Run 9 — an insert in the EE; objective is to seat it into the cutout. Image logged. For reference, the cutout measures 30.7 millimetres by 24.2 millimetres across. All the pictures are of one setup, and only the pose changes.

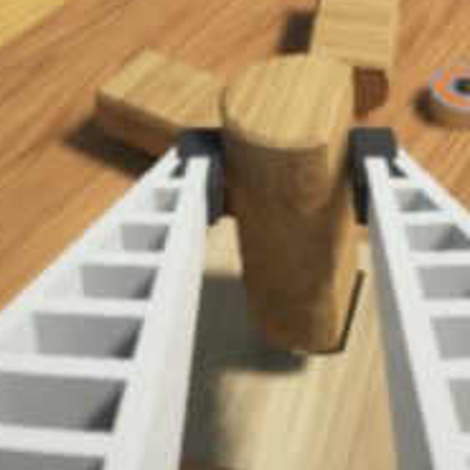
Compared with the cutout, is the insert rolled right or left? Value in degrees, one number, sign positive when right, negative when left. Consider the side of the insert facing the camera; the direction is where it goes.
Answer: 1
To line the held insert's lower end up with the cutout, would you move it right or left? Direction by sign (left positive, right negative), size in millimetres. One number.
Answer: -2
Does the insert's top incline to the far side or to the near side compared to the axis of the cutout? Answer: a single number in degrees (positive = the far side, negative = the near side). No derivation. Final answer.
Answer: 4
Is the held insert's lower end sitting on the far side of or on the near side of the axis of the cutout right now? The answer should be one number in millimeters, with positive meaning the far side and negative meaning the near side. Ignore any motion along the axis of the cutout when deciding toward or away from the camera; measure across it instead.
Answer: -6
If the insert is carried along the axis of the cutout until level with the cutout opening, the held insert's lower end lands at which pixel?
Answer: (311, 325)
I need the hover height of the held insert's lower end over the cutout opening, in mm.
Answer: 8

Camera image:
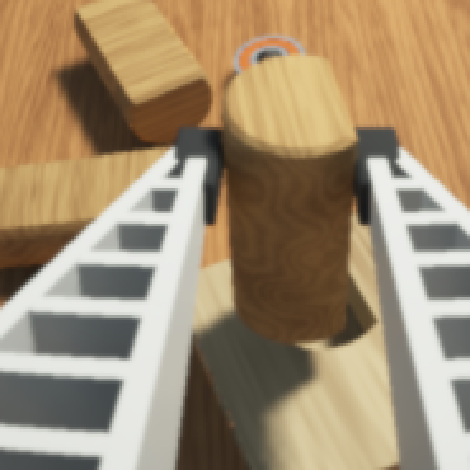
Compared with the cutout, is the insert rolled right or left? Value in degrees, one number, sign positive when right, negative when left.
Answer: -11
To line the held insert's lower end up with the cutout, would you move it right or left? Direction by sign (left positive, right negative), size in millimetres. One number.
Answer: -7
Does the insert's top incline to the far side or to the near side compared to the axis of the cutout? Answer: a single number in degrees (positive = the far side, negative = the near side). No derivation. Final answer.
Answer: 2
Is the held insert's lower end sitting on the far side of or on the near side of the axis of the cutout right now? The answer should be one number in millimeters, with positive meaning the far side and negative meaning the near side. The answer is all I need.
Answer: -7
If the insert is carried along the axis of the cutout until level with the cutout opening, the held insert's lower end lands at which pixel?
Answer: (301, 324)
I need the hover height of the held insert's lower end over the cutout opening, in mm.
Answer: 12

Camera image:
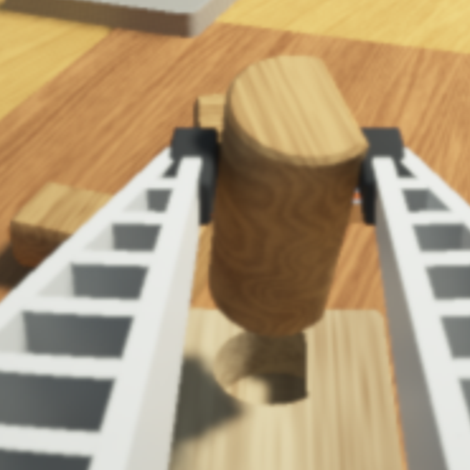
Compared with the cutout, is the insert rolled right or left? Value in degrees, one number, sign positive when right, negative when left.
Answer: 20
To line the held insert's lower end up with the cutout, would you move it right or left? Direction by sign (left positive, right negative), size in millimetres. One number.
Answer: 0
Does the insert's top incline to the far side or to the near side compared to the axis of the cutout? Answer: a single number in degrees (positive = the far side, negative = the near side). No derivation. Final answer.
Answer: -17
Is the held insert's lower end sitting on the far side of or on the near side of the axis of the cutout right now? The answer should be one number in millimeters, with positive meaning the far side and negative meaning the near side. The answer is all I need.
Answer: -4
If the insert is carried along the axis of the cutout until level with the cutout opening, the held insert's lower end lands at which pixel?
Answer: (272, 375)
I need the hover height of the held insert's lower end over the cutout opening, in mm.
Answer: 30

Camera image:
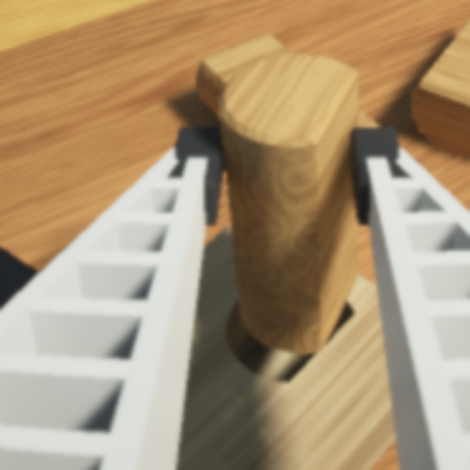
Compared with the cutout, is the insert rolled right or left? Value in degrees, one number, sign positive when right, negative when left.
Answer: 17
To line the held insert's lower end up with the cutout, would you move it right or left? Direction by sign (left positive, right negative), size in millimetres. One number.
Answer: 3
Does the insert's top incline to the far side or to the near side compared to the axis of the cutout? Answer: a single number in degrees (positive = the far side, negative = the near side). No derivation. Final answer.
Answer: 5
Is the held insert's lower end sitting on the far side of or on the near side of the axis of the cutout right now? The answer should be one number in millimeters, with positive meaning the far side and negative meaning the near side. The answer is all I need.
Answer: 4
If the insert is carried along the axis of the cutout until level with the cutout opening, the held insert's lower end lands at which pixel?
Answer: (305, 314)
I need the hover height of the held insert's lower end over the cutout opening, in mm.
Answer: 3

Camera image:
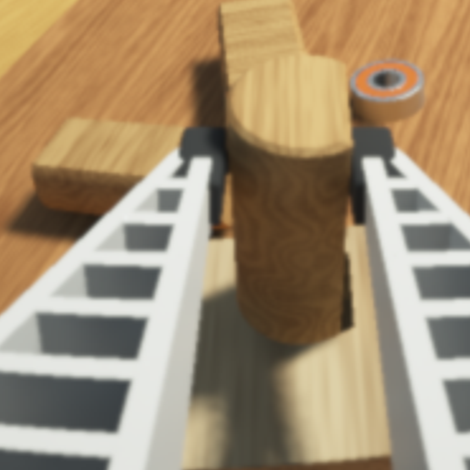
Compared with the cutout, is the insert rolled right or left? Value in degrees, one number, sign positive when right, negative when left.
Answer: -1
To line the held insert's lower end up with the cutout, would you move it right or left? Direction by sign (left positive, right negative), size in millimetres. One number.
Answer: -3
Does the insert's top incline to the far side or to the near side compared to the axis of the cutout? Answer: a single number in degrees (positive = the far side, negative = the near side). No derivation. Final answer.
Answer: -7
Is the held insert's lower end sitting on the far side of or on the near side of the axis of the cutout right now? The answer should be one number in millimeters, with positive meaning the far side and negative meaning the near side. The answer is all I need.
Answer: -3
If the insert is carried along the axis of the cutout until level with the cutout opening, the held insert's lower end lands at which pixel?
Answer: (302, 302)
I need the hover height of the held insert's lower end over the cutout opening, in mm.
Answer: 2

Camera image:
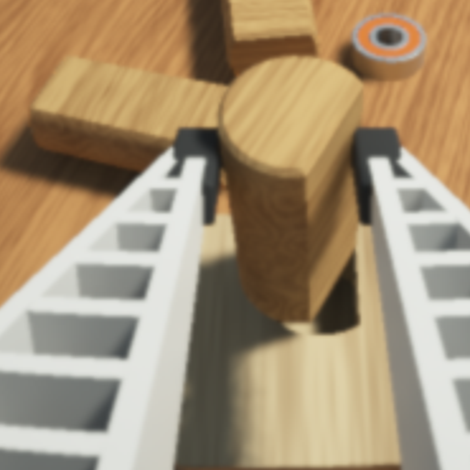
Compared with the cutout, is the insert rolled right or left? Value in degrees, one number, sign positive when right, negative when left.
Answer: -28
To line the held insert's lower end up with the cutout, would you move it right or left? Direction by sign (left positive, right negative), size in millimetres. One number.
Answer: -5
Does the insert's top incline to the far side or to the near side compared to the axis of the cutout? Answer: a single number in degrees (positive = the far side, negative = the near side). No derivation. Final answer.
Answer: -6
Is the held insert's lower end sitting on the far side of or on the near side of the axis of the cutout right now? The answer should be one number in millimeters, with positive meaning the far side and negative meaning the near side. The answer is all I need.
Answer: 0
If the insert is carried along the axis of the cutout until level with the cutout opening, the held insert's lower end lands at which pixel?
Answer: (302, 283)
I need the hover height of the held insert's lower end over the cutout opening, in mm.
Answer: 5

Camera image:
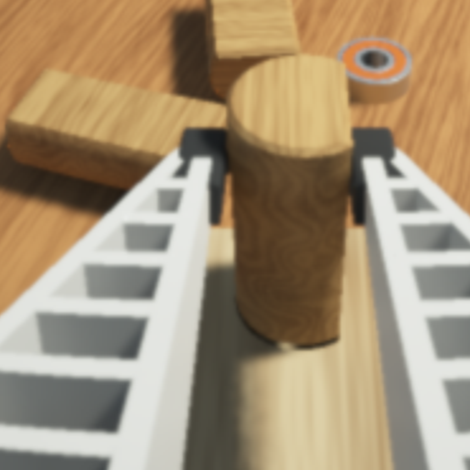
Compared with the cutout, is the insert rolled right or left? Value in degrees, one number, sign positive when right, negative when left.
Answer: 0
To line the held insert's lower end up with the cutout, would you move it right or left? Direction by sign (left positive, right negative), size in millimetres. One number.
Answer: 0
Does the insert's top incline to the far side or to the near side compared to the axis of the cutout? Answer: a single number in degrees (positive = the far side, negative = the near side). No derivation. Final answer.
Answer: 0
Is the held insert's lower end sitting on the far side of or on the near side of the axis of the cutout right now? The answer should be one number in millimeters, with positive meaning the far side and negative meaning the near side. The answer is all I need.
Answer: 0
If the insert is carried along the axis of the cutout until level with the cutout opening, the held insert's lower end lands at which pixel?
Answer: (300, 298)
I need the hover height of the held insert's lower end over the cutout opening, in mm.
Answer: 1

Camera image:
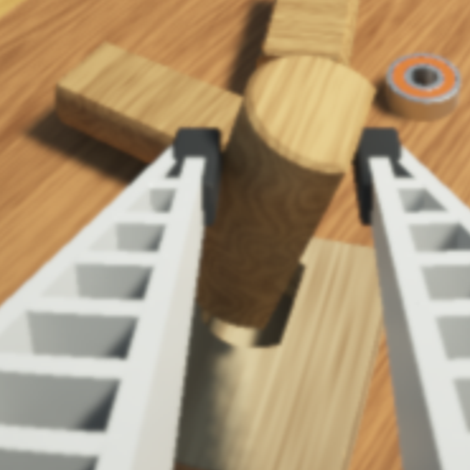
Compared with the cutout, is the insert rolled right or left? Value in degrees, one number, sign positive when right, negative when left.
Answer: -2
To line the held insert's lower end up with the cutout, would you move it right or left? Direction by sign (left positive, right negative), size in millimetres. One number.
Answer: -3
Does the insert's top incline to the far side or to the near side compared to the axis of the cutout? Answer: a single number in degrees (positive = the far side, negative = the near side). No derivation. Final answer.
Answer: -5
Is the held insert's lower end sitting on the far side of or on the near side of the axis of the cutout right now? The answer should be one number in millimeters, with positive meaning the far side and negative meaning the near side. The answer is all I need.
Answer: -3
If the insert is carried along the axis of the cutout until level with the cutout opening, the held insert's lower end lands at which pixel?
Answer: (247, 307)
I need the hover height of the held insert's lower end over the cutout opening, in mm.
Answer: 13
